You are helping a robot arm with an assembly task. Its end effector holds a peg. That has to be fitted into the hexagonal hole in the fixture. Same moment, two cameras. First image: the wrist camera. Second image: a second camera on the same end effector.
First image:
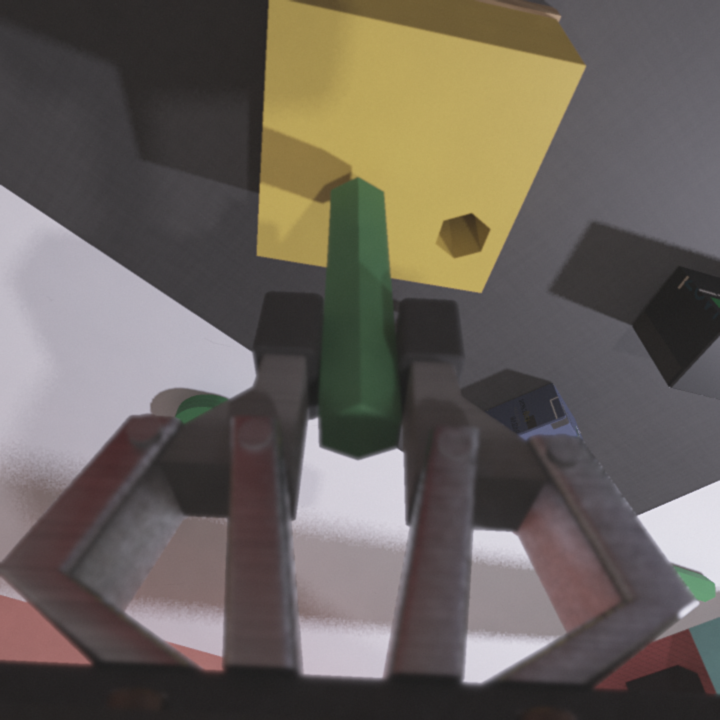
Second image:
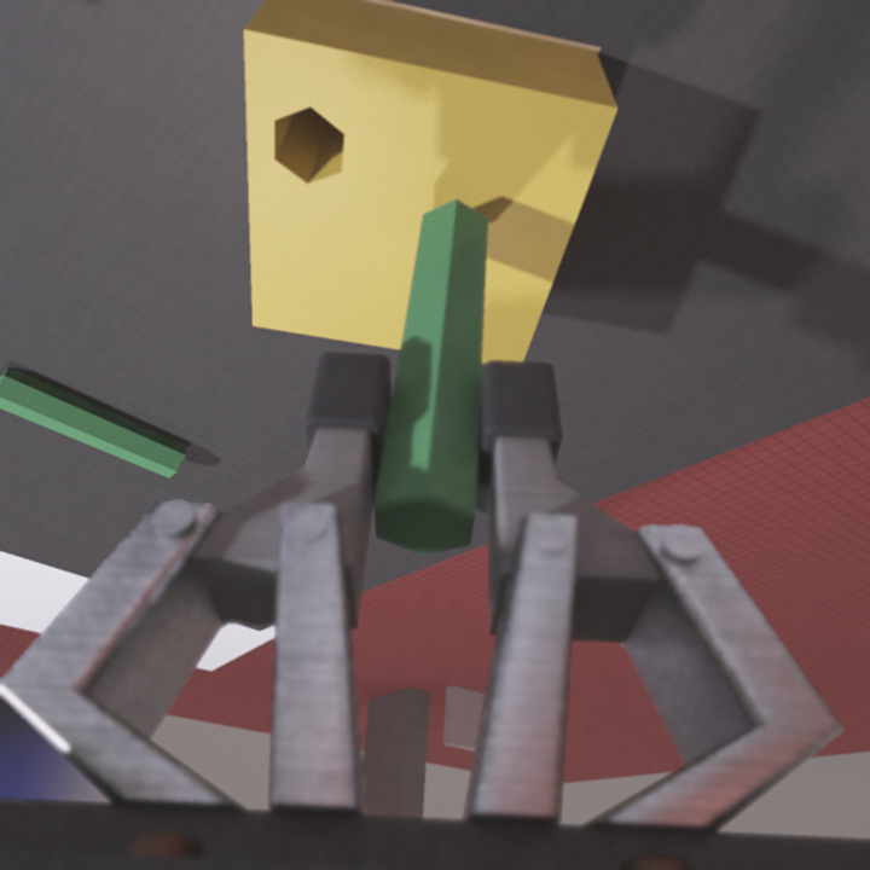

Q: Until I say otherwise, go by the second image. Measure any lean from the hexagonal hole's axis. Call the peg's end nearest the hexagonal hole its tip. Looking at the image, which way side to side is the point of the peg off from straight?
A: Right
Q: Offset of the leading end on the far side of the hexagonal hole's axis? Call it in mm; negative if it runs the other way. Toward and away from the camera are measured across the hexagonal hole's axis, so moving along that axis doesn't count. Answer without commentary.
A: 7.1
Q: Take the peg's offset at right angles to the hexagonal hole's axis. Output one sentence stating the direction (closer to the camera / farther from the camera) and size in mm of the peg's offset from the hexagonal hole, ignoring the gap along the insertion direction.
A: The peg is 7.1 mm farther from the camera.
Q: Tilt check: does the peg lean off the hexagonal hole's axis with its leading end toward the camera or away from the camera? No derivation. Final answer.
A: Toward
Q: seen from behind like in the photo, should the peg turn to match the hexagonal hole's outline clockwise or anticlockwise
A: clockwise
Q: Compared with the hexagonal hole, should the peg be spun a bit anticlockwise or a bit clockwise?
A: clockwise
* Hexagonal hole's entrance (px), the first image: (462, 236)
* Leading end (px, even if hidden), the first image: (357, 203)
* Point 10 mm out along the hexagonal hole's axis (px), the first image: (466, 258)
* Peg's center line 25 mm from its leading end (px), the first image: (357, 263)
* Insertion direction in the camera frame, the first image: [0.04, -0.74, 0.67]
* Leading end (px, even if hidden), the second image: (454, 231)
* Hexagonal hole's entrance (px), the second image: (309, 147)
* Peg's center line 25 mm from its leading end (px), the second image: (446, 308)
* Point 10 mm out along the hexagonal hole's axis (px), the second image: (300, 170)
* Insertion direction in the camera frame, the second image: [0.03, -0.74, 0.67]
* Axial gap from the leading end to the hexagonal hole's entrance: 6.7 mm
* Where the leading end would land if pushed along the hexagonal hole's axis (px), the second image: (455, 214)
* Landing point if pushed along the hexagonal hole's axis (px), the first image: (358, 189)
